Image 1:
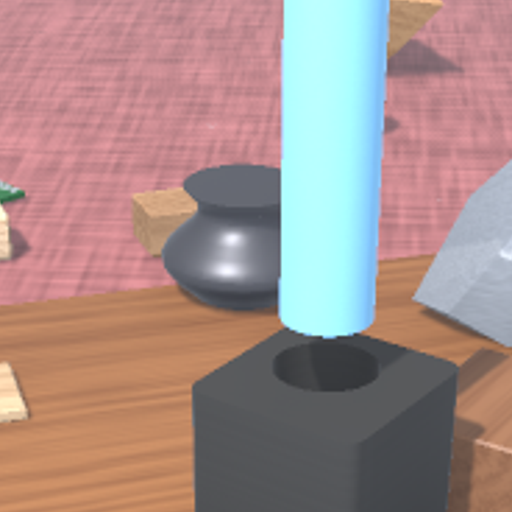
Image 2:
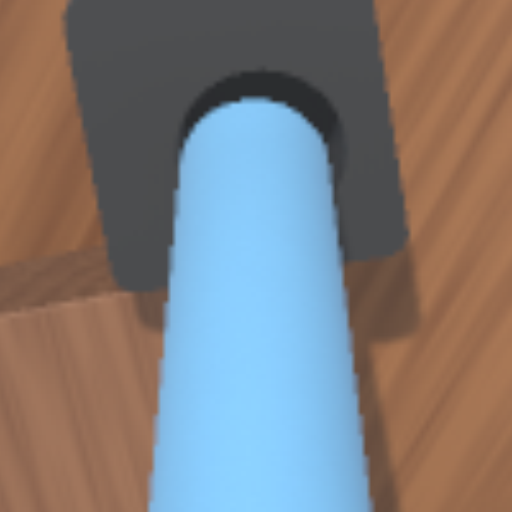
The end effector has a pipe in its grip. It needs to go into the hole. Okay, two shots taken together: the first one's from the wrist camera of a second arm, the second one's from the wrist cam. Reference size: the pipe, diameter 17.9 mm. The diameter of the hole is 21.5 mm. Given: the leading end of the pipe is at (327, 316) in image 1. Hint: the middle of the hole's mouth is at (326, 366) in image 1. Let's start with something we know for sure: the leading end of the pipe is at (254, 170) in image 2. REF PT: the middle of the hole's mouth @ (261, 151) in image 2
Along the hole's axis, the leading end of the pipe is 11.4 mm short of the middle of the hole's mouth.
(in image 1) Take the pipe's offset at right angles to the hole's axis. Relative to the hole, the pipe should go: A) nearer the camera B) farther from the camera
B

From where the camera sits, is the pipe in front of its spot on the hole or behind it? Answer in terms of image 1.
in front

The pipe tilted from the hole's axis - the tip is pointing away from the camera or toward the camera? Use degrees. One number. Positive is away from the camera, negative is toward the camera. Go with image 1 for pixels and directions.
0
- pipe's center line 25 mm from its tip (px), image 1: (330, 188)
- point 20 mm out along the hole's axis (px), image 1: (329, 269)
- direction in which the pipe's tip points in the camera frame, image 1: [-0.01, 0.83, 0.56]
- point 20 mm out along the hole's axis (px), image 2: (262, 204)
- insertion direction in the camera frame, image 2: [0.11, -0.31, 0.94]
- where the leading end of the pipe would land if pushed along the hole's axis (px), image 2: (253, 142)
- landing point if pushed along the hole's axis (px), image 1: (325, 370)
